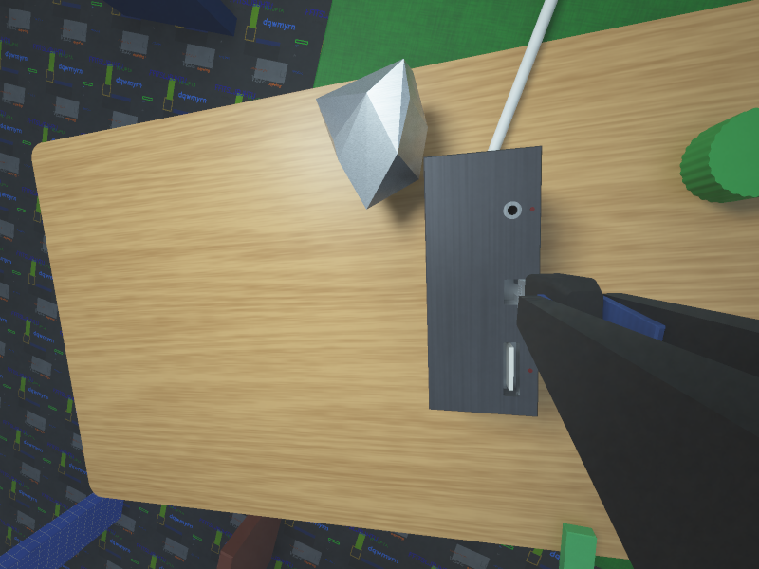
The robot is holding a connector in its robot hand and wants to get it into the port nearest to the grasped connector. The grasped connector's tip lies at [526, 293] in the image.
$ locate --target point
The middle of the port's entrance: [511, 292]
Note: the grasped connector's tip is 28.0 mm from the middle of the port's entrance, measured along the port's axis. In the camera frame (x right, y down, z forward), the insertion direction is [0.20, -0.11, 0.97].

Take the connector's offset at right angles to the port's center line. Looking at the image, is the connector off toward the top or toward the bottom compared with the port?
It's off toward the top of the image.
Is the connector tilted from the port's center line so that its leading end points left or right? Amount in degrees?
Unclear from this view: somewhere between 29 degrees left and 4 degrees right. A closer look or another angle would help.
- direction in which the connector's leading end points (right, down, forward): [0.04, -0.11, 0.99]
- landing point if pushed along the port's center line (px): [511, 285]
